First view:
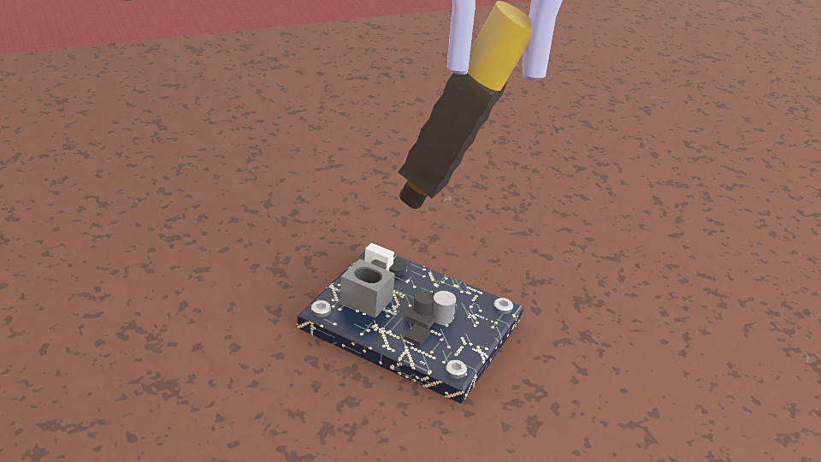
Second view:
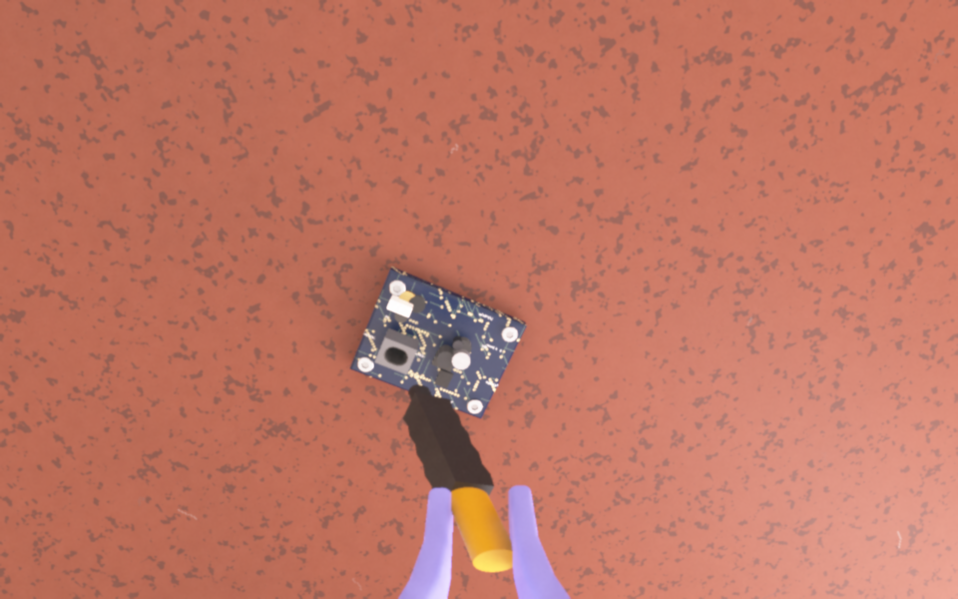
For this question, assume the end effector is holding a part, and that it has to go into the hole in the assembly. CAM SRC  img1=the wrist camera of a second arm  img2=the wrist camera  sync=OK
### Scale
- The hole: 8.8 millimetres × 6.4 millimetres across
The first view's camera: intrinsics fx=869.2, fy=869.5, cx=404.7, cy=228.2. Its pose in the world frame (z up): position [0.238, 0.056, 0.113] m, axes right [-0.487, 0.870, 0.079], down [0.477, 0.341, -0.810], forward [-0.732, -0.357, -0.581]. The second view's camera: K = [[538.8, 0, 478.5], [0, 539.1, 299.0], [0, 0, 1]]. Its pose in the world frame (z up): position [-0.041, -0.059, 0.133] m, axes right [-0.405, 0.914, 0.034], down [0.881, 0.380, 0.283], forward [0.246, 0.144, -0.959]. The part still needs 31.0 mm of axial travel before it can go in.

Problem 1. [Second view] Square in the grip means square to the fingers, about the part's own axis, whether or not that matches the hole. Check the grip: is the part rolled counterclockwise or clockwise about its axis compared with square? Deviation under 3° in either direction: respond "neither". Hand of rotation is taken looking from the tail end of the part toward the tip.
clockwise

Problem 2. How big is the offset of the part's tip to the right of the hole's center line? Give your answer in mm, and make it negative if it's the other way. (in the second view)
+10.9

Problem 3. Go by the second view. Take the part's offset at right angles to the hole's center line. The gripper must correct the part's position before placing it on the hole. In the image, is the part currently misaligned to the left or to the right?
To the right

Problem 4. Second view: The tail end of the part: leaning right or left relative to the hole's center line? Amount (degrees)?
20° right

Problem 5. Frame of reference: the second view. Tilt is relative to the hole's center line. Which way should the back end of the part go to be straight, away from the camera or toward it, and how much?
Toward the camera, 4 degrees.

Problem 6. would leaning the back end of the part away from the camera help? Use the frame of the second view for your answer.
no
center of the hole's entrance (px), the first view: (368, 274)
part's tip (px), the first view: (410, 200)
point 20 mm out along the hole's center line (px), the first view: (371, 224)
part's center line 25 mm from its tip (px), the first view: (443, 142)
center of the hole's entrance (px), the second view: (395, 356)
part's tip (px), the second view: (418, 391)
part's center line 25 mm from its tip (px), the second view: (440, 437)
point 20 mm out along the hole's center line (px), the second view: (389, 377)
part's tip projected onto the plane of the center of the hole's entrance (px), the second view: (424, 356)
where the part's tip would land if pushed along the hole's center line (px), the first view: (402, 279)

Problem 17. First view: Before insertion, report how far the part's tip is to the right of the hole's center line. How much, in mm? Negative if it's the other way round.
+11.2

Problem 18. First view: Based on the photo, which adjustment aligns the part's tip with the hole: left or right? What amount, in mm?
11.2 mm left
